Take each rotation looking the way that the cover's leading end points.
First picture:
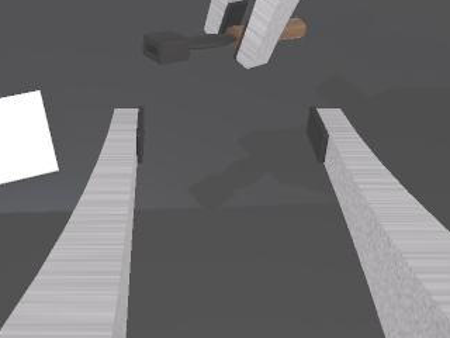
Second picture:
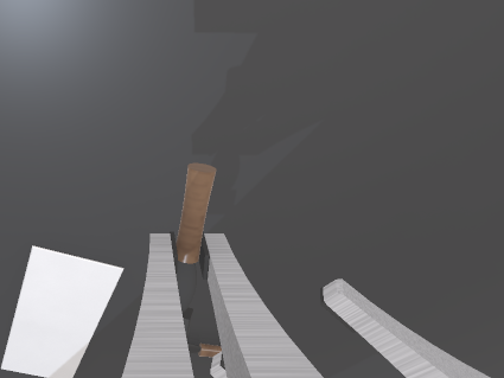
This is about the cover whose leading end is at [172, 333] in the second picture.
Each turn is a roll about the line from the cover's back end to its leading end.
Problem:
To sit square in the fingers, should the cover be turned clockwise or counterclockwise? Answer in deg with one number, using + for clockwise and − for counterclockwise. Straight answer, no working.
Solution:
-17
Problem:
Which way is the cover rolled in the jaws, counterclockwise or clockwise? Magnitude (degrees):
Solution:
Clockwise, 17°
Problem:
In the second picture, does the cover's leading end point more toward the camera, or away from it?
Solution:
Away
